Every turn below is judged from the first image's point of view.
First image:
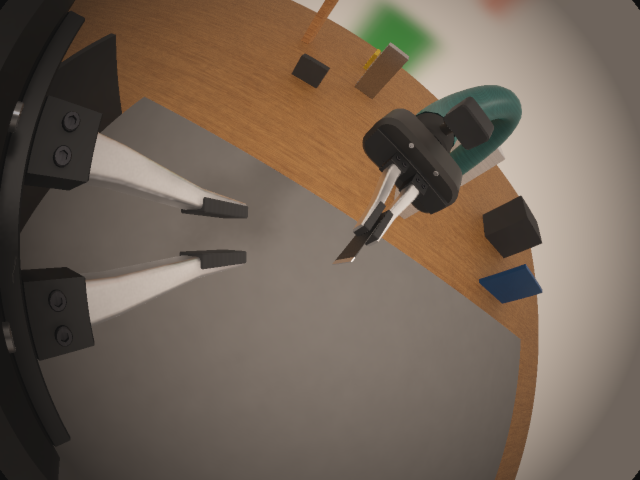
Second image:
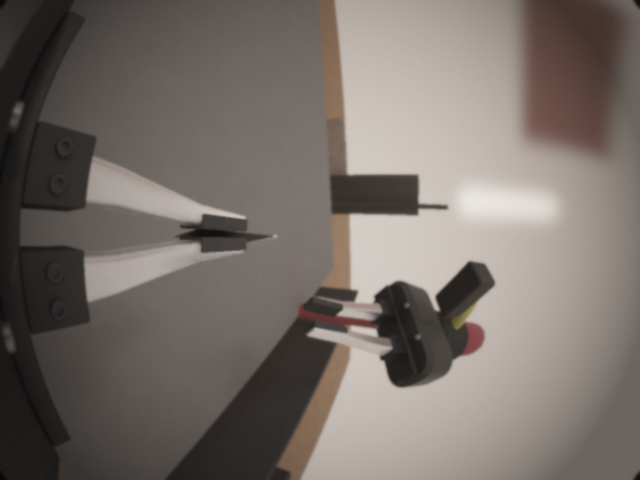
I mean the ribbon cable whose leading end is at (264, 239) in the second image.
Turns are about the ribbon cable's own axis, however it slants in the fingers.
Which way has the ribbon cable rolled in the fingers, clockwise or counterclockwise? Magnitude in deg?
clockwise, 12.7°

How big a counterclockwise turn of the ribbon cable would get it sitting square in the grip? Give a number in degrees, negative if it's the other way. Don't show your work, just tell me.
12.7
